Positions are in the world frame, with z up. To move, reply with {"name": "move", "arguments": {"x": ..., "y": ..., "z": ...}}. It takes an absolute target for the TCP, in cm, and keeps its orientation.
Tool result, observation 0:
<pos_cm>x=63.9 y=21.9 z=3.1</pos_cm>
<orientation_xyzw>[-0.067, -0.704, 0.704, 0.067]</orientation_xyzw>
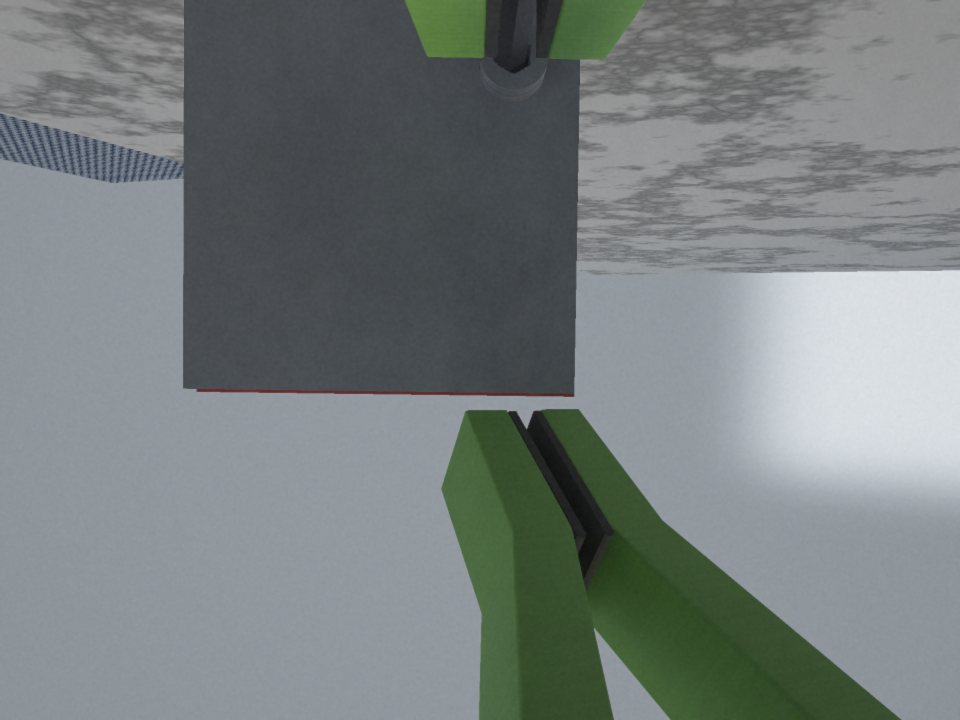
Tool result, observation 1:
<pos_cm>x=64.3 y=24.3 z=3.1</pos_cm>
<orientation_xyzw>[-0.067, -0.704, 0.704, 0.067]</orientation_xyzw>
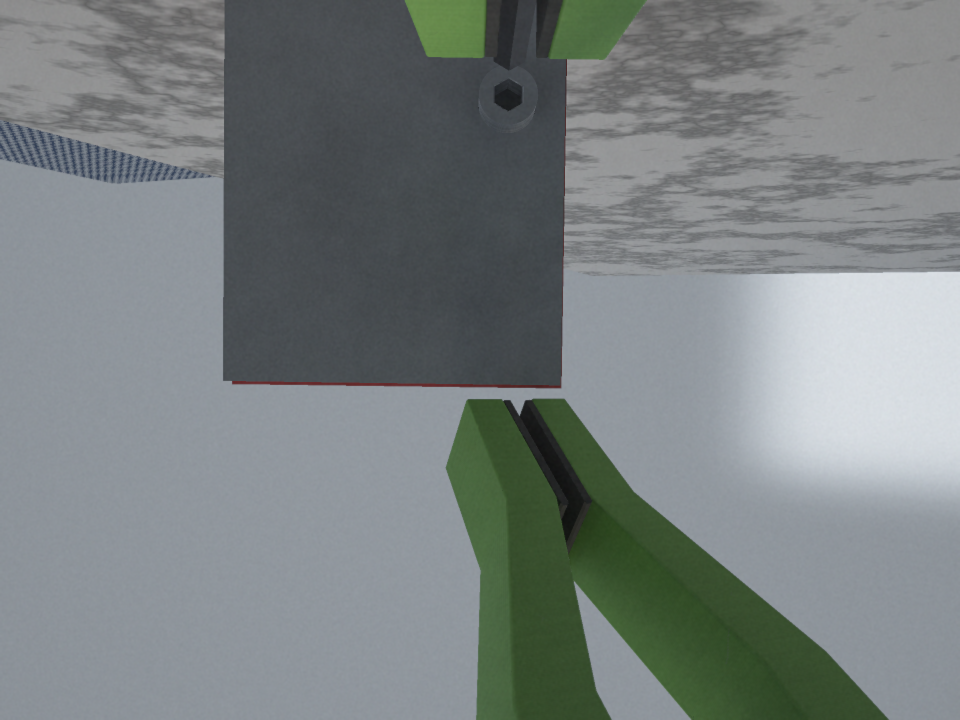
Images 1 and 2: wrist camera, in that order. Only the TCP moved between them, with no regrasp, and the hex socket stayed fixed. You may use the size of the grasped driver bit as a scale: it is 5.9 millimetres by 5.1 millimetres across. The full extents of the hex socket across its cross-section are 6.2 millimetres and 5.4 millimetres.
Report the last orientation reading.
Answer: [-0.067, -0.704, 0.704, 0.067]
